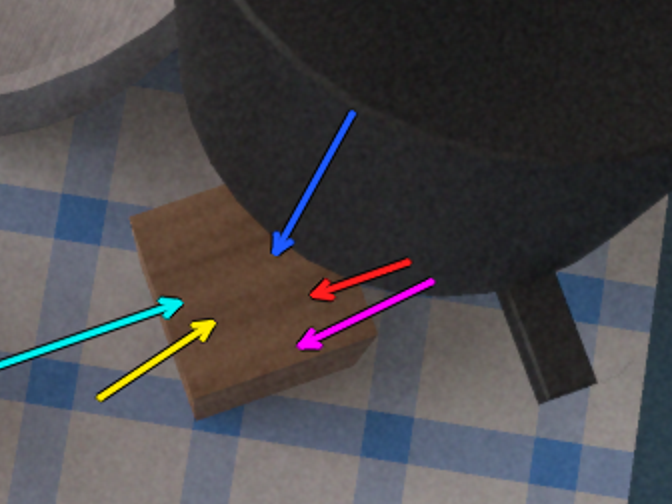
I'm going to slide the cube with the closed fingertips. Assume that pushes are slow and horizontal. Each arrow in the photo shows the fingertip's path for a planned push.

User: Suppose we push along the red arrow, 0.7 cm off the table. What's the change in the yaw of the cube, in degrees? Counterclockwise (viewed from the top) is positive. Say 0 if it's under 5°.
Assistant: 0
